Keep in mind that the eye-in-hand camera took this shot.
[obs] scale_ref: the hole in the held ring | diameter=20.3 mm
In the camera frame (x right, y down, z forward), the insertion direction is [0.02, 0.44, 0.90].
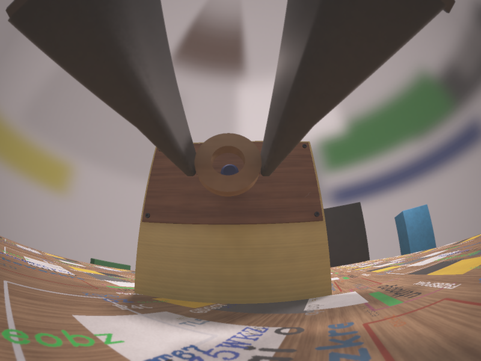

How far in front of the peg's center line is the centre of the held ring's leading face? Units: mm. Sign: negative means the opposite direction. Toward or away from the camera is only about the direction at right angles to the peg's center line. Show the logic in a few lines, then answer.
Leading end at [228, 166], peg at [229, 170]
Gap along the axis ≈ 10.1 mm
Pushed straight on, it lands at [229, 174]
Its miss has a component of 3.5 px toward the viewer
Scale that way ≈ 1.29 px/mm
Offset = 3.5 / 1.29 = 2.7 mm
So: +2.7

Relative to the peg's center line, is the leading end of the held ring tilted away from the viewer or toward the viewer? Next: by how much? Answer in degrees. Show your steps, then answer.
If it were straight, the held ring would be seen about 31° from end-on
It's seen about 28° from end-on
Its tail end leans 31 - 28 = 3° toward the viewer, so its leading end points away from the viewer
So: Away, 3°

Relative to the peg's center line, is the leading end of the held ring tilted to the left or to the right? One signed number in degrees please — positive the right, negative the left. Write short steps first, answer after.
Leading end at [228, 166]
10 mm back along its center line: [228, 158]
If it were straight, that would be at [226, 157]
The difference has a component of 0.9 px to the right
At about 1.7 px/mm, that's 0.9 / 1.7 = 0.5 mm
Its tail end leans asin(0.5 / 10) = 3° that way, so its leading end points to the left
So: -3

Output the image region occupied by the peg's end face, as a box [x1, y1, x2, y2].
[223, 165, 235, 175]

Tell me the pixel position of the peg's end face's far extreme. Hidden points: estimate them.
[228, 165]

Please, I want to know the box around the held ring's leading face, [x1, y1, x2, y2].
[196, 140, 259, 196]

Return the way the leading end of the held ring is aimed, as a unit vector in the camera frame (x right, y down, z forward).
[-0.05, 0.40, 0.91]
